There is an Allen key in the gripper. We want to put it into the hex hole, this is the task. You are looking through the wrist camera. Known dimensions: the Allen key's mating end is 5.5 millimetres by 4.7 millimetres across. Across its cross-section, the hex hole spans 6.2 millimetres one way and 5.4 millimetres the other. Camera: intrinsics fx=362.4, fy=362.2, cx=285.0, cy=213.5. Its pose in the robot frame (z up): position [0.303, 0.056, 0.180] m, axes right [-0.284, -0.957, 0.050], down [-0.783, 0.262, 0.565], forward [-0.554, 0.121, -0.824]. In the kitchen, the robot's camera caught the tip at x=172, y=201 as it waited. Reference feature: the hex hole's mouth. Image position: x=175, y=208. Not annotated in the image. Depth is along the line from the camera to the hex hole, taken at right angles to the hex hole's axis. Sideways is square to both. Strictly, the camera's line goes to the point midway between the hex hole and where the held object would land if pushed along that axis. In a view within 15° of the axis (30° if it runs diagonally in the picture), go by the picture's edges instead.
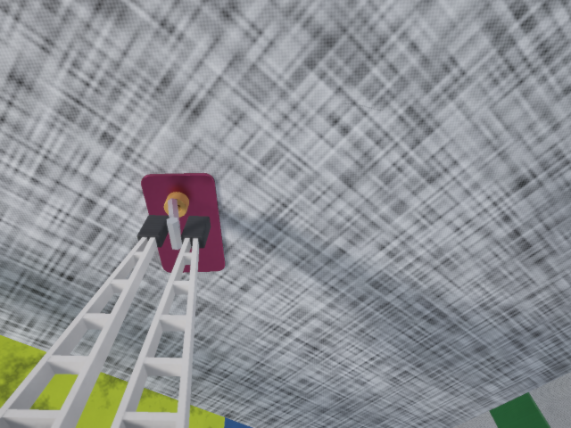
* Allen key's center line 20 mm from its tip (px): x=174, y=222
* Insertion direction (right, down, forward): [-0.05, -0.56, 0.82]
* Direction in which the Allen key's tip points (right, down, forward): [-0.29, -0.55, 0.78]
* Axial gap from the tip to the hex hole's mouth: 0.7 mm
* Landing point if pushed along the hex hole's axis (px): x=172, y=201

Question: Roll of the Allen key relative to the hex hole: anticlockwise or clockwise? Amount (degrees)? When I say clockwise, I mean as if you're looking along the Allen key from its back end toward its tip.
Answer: Hard to tell from this view: probably between 25° clockwise and 4° anticlockwise. I'd look again from closer, or from another side.

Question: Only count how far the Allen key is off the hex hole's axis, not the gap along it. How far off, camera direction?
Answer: 4.1 mm too close to the camera.

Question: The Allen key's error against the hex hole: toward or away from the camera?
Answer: Toward

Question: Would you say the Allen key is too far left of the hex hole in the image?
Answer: Yes

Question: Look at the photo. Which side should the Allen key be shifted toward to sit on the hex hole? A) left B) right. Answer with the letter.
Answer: B

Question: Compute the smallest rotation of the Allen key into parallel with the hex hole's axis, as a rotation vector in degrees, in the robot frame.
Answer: [-13, 5, 0]

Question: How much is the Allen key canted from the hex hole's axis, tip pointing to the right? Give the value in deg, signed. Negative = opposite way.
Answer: -13

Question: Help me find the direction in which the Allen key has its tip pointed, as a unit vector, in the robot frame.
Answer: [0.08, 0.23, -0.97]
